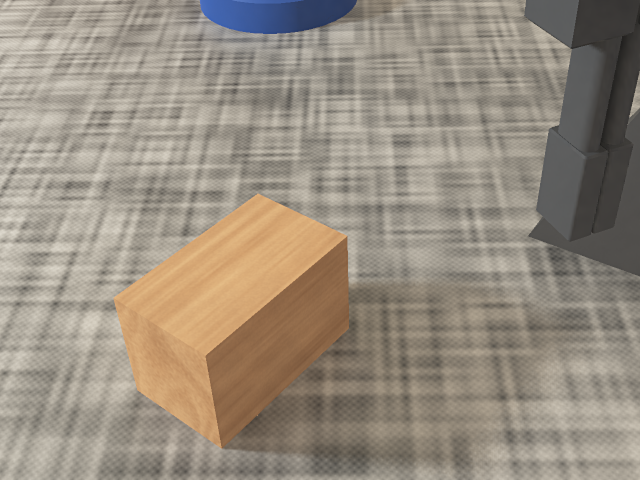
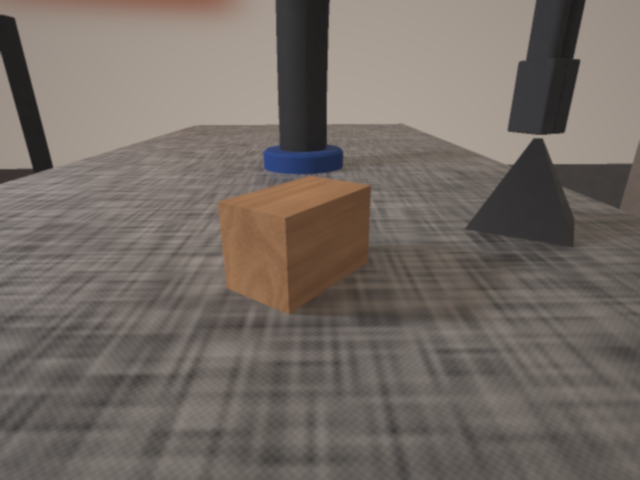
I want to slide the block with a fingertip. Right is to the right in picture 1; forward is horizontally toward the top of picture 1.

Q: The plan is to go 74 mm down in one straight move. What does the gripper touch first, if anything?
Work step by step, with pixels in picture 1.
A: Path of the gripper's tip: [574, 218] to [537, 404]
Height above the table: 66 mm to -8 mm
After 67 mm, a finger hits the table at [530, 373].
Answer: The table
